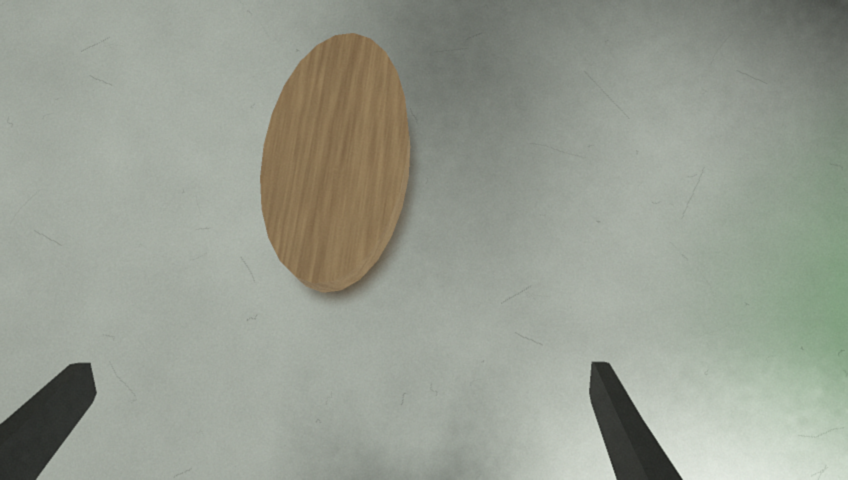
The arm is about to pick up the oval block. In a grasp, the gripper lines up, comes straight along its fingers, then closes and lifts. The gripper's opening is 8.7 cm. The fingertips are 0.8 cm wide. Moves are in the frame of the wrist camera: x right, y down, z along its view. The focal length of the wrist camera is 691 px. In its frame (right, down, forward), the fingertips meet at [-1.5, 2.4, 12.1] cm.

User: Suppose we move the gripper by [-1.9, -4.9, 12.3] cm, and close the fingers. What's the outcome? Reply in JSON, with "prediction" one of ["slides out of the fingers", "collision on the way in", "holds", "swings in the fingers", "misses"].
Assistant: {"prediction": "holds"}

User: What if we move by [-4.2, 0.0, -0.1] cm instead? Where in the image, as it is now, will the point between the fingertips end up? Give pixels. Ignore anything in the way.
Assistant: [95, 378]

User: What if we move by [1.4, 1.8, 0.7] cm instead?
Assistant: [421, 467]

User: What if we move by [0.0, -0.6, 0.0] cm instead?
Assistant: [340, 342]

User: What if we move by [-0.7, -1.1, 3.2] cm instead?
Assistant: [327, 299]

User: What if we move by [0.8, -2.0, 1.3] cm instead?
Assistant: [390, 262]

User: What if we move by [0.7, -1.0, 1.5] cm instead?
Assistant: [384, 312]
